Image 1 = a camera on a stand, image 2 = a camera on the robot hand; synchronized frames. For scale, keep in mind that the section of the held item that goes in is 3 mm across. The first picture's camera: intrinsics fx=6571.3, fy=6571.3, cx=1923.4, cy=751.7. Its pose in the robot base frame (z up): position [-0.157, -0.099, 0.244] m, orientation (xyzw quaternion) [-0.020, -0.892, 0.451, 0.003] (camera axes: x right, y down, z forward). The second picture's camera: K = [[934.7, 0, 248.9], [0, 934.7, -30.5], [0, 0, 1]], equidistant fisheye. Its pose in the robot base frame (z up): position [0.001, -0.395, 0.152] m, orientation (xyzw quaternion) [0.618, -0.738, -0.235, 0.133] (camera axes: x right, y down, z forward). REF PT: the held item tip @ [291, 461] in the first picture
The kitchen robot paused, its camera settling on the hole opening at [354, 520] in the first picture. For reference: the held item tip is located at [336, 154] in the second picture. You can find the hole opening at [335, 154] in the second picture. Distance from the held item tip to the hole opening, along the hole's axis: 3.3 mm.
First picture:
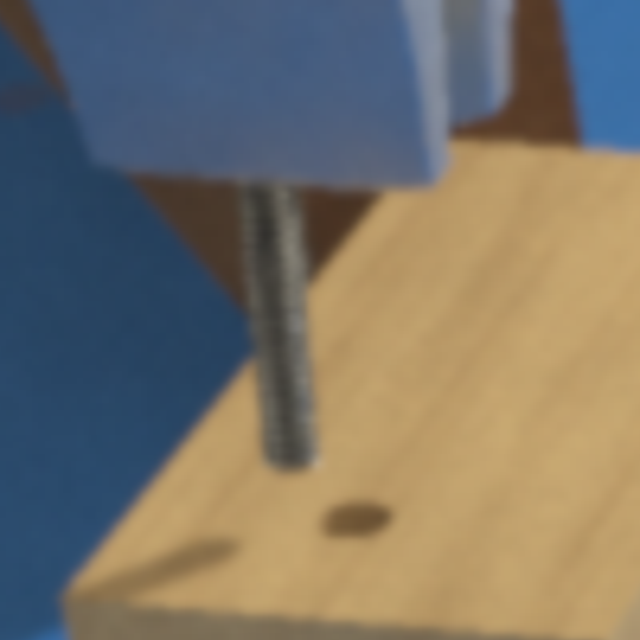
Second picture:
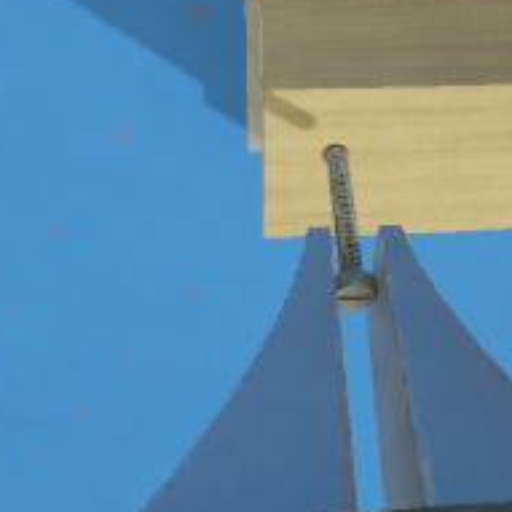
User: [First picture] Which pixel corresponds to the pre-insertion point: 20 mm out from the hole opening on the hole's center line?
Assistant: [305, 168]

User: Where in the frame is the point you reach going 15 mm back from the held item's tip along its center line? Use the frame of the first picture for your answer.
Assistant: [268, 196]

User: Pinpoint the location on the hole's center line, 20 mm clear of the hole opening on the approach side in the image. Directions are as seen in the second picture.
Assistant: [346, 261]

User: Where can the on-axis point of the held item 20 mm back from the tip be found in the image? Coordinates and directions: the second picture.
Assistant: [351, 271]

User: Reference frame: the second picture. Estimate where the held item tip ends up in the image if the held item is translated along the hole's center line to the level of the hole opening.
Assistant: [335, 138]

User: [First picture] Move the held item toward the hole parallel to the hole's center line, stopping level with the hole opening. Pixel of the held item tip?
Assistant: [299, 517]

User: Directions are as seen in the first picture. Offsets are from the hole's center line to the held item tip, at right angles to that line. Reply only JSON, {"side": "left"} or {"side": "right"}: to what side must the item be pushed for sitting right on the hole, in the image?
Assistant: {"side": "right"}

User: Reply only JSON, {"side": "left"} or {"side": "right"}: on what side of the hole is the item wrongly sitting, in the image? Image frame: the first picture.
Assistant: {"side": "left"}

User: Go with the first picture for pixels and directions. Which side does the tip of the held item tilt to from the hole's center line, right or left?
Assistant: Left

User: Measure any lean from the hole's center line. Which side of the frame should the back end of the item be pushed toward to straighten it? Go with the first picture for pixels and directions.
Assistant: Left

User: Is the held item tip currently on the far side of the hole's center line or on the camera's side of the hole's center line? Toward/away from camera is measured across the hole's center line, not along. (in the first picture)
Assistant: Far side
